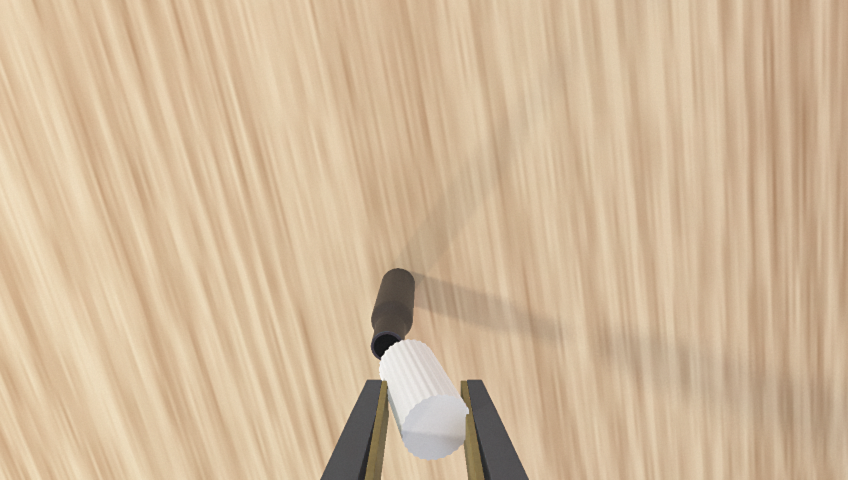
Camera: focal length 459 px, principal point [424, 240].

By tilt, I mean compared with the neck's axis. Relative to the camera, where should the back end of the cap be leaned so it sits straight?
Away from the camera
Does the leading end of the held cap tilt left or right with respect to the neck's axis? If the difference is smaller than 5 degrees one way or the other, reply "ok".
left
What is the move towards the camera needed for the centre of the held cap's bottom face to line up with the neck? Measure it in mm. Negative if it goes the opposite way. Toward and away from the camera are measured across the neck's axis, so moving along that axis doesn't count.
-1
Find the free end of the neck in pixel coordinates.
[387, 346]
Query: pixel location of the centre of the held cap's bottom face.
[407, 365]
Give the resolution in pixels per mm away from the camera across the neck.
2.8
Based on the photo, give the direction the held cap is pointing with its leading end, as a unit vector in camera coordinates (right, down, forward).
[-0.26, -0.20, 0.94]
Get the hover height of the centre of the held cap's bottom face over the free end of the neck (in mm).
13 mm
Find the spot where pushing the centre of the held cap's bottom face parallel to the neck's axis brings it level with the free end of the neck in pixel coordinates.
[408, 346]
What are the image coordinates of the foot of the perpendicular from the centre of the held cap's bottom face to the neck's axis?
[383, 366]
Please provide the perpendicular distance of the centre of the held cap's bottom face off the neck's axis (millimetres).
7 mm
